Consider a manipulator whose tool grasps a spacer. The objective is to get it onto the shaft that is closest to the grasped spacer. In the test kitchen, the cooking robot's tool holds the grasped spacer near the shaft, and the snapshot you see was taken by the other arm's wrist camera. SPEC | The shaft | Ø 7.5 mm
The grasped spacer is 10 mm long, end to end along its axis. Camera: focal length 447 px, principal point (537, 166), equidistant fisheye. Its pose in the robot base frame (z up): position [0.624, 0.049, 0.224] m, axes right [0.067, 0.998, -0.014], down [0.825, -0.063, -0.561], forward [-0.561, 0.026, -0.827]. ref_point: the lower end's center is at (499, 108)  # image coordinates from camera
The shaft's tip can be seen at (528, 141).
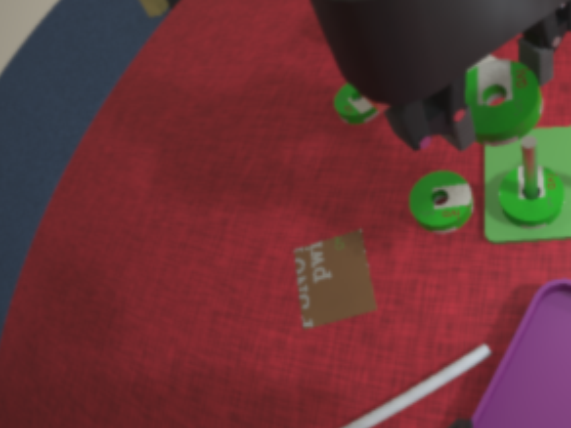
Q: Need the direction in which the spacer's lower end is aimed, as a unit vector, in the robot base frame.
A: [-0.13, 0.15, -0.98]
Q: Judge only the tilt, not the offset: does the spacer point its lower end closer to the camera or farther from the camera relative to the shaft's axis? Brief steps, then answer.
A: Lower end at (499, 108)
10 mm back along its center line: (494, 94)
If it were straight, that would be at (497, 91)
The difference has a component of 2.3 px closer to the camera
At about 1.81 px/mm, that's 2.3 / 1.81 = 1.3 mm
Its upper end leans asin(1.3 / 10) = 7° that way, so its lower end points farther from the camera
=> farther
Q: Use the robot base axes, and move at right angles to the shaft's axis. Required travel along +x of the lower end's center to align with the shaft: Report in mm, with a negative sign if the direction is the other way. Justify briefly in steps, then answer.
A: Move right ≈ 11.5 mm, along [-0.03, 1.00, 0.00]
Move farther from the camera ≈ 1.5 mm, along [-1.00, -0.03, 0.00]
x: 11.5 × -0.03 + 1.5 × -1.0 = -1.8 mm
=> -1.8
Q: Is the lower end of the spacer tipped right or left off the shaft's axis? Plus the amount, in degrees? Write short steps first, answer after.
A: Lower end at (499, 108)
10 mm back along its center line: (494, 94)
If it were straight, that would be at (497, 91)
The difference has a component of 3.8 px left
At about 2.52 px/mm, that's 3.8 / 2.52 = 1.5 mm
Its upper end leans asin(1.5 / 10) = 9° that way, so its lower end points right
=> right, 9°
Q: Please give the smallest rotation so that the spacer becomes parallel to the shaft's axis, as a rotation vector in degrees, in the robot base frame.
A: [-8, -8, 0]
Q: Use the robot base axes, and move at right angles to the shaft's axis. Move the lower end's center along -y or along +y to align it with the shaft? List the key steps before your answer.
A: Move right ≈ 11.5 mm, along [-0.03, 1.00, 0.00]
Move farther from the camera ≈ 1.5 mm, along [-1.00, -0.03, 0.00]
y: 11.5 × 1.0 + 1.5 × -0.03 = 11.5 mm
=> +y
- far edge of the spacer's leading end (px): (496, 74)
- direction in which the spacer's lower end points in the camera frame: [0.15, 0.43, 0.89]
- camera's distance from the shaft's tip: 20.7 cm
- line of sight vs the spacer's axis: 36°
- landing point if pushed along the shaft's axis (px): (504, 146)
